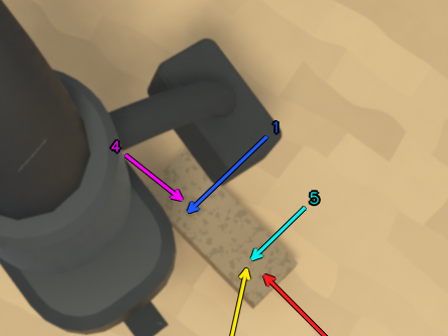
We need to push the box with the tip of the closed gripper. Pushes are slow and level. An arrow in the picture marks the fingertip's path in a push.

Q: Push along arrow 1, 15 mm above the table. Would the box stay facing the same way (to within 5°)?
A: No.
